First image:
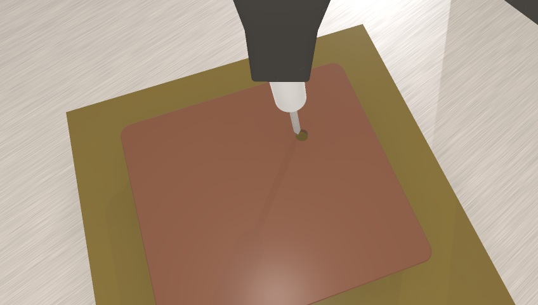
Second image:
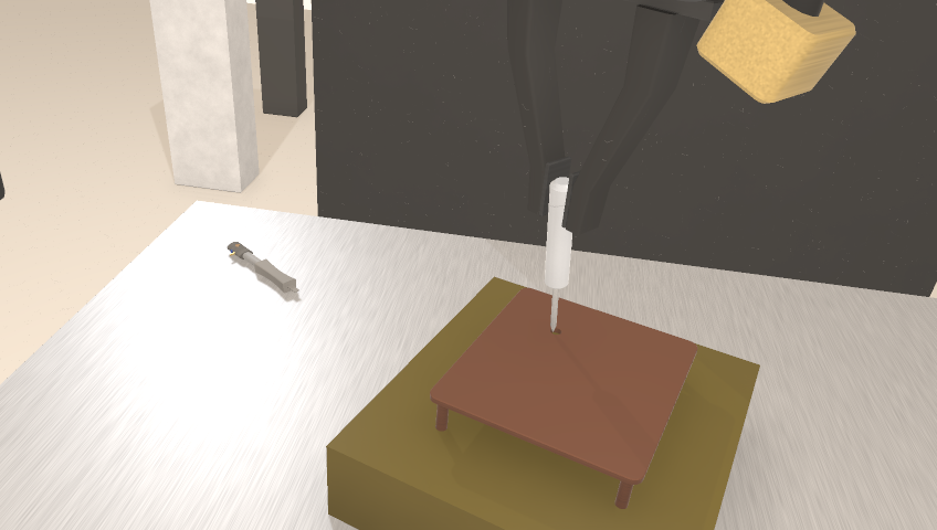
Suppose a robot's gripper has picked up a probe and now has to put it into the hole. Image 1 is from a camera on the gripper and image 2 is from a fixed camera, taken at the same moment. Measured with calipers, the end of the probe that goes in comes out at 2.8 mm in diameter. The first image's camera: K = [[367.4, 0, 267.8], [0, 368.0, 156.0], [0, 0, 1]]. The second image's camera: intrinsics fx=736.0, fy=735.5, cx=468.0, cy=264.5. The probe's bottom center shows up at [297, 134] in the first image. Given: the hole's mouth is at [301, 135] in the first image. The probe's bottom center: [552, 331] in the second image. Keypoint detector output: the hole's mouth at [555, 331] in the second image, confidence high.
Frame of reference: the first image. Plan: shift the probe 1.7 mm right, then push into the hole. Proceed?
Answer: No. Tilt the probe's top 8° right, pivoting on its bottom. Then make that move, and slide it straight in.

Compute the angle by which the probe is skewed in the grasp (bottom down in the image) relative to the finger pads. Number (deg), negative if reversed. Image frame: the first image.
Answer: -1

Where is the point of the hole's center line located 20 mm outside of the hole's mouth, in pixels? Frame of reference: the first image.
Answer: [305, 112]

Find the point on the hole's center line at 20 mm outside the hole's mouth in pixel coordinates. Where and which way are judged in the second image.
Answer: [561, 295]

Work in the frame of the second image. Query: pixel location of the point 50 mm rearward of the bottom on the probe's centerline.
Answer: [559, 243]

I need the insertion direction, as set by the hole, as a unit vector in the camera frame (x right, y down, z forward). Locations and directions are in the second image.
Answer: [-0.08, 0.86, 0.51]

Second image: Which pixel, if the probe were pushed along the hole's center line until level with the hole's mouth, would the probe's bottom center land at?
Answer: [552, 332]

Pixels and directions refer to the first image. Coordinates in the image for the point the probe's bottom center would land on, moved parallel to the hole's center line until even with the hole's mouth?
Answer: [297, 134]

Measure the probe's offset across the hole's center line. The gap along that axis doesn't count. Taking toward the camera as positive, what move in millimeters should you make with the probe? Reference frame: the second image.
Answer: -1.1 mm

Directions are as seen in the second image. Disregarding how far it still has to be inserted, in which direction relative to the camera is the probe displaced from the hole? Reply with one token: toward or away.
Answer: toward
